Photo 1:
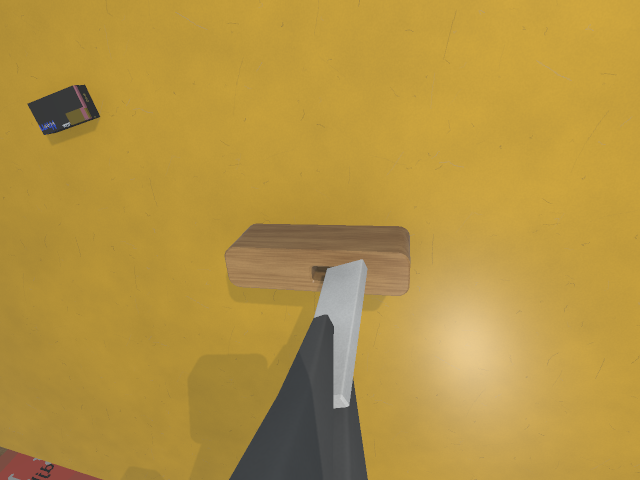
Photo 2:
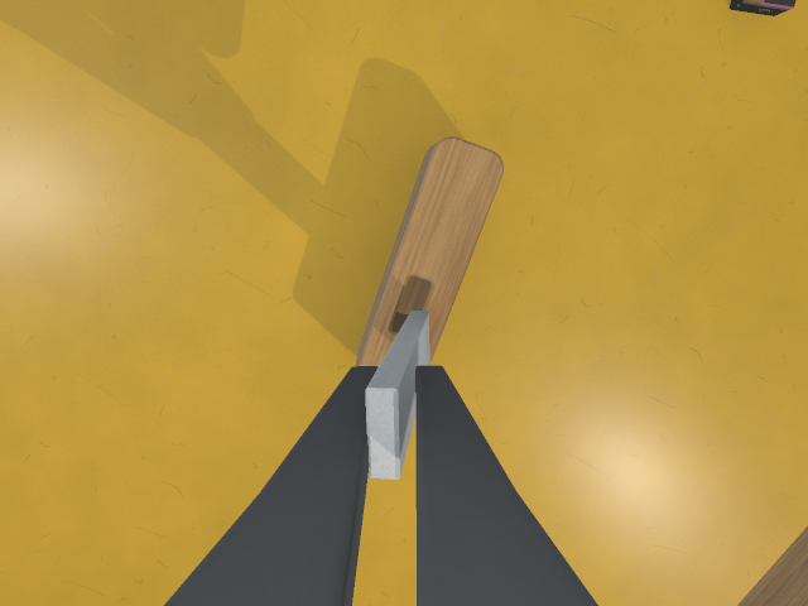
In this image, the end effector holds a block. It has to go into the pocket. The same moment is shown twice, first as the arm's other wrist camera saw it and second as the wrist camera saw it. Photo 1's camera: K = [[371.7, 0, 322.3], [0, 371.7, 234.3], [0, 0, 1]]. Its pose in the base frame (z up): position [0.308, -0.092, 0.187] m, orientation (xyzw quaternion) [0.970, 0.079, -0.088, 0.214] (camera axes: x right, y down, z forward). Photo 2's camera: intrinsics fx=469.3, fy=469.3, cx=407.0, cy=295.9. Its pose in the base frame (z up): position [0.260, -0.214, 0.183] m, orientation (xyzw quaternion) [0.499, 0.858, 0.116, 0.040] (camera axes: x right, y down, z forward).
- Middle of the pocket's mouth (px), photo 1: [331, 275]
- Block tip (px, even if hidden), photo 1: [347, 267]
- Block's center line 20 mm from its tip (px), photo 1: [341, 297]
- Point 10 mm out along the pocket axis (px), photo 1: [327, 285]
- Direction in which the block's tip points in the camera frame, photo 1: [0.18, -0.56, 0.81]
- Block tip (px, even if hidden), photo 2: [420, 337]
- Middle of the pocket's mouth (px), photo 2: [411, 307]
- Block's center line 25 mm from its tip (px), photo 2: [411, 361]
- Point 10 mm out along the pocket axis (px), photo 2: [413, 315]
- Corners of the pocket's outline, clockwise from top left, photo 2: [410, 274], [433, 282], [412, 338], [389, 331]
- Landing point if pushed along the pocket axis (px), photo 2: [419, 335]
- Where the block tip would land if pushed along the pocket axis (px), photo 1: [348, 265]
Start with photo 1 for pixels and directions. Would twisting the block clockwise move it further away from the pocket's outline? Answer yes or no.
No
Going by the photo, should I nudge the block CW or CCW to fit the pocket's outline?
Nudge it 20.6° CW.
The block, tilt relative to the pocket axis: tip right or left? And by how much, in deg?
3.8 deg left
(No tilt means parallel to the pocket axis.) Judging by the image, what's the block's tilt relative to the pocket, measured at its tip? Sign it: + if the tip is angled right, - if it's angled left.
-3.8°
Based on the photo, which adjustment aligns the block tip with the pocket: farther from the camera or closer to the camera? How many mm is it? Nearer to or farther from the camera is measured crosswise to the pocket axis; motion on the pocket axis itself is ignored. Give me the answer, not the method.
8.2 mm farther
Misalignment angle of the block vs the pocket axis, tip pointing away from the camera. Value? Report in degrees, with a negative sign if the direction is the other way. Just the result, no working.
-10.0
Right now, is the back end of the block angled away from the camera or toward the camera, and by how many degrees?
Away from the camera, 10.0 degrees
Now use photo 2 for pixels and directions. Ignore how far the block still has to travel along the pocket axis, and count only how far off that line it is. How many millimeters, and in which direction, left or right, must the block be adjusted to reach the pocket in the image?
0.7 mm, left
